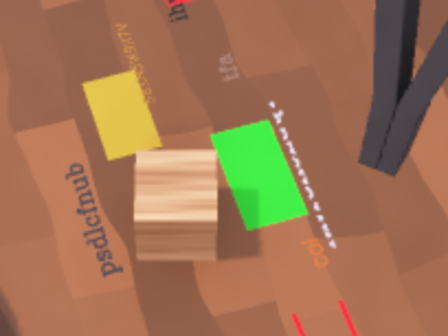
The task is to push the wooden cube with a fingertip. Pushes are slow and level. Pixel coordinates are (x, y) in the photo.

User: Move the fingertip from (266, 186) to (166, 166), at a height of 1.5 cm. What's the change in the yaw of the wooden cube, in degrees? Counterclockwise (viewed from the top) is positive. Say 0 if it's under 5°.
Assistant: 55
